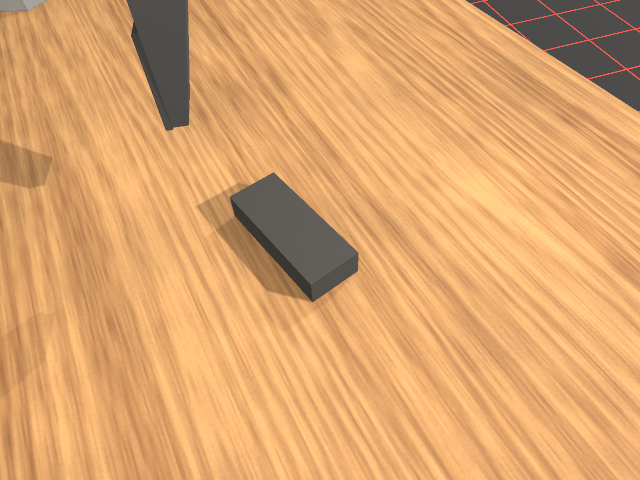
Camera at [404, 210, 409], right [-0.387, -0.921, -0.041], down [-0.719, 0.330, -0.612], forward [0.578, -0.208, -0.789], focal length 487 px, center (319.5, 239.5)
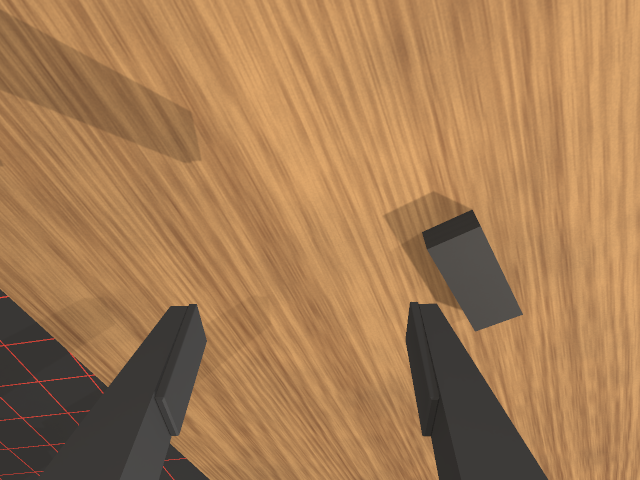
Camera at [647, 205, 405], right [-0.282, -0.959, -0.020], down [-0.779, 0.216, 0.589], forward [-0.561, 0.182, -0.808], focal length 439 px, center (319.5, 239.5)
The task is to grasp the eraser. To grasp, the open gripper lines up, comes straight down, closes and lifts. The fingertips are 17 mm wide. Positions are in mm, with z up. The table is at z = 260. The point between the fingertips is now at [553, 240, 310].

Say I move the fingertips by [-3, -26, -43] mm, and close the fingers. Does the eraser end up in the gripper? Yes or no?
No

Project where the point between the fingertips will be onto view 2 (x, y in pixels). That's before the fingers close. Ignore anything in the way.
[378, 229]

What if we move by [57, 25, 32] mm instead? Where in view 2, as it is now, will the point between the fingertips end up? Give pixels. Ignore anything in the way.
[75, 262]

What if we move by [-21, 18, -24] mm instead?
[277, 321]

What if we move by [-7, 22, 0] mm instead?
[246, 347]
